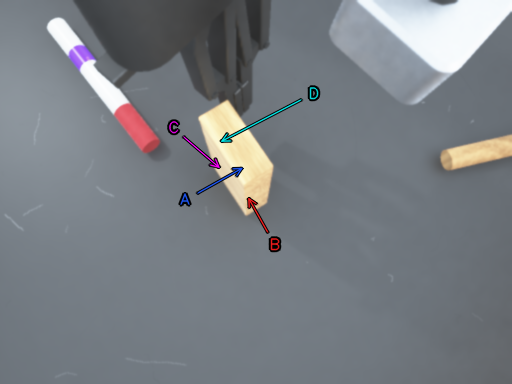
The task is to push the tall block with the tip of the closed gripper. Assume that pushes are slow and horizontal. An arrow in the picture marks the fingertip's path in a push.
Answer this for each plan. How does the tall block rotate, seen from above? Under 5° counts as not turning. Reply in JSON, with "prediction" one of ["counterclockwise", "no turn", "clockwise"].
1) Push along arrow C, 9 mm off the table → {"prediction": "no turn"}
